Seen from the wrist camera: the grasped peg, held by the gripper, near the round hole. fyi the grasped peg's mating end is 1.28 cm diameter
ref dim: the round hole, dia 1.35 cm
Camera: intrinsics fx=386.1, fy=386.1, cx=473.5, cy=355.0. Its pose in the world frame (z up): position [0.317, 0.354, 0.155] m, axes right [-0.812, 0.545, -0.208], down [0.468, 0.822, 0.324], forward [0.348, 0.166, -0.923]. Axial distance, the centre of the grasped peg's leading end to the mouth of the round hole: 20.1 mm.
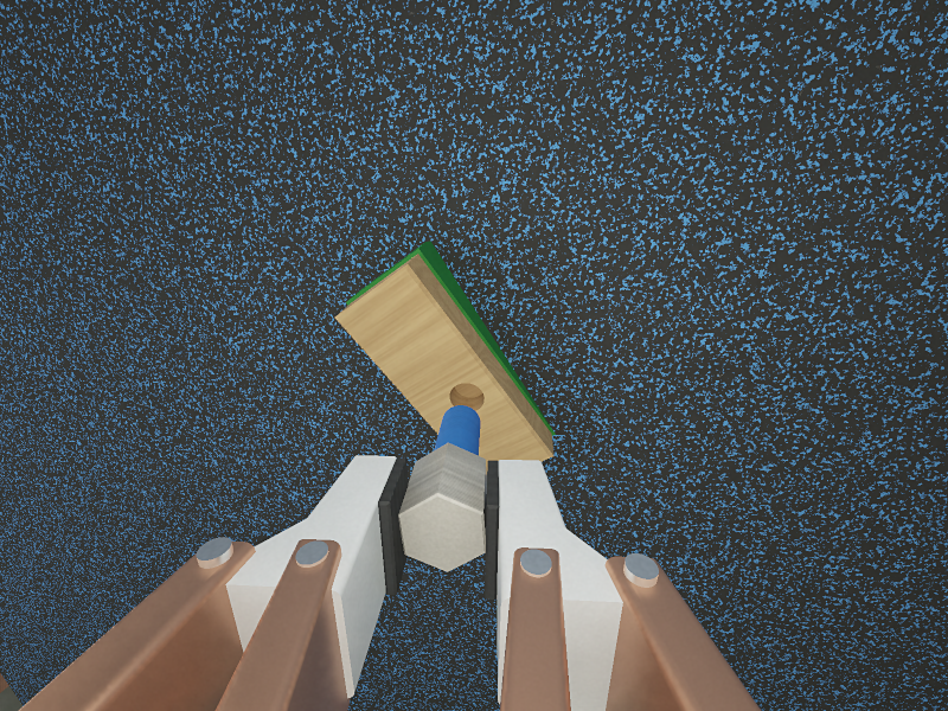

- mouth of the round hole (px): [466, 398]
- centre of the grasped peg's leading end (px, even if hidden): [461, 421]
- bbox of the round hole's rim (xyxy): [449, 383, 484, 412]
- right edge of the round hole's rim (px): [484, 401]
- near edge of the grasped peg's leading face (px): [464, 407]
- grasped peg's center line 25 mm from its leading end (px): [454, 464]
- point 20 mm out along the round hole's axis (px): [459, 431]
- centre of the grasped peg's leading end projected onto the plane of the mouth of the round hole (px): [468, 388]
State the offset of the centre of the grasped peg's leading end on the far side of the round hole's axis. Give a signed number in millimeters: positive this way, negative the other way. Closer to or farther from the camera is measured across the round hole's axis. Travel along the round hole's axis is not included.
-4.5
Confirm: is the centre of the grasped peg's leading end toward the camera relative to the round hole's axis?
yes
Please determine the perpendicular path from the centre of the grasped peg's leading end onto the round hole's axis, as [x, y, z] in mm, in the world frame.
[3.1, 3.1, -0.6]
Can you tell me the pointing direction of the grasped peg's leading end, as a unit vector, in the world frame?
[0.14, -0.07, -0.99]
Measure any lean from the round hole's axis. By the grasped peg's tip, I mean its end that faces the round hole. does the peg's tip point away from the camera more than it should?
yes
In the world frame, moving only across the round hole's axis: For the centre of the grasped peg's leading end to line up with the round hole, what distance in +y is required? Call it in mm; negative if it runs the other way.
3.1
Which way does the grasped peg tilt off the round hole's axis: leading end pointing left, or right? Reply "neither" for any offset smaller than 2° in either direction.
neither
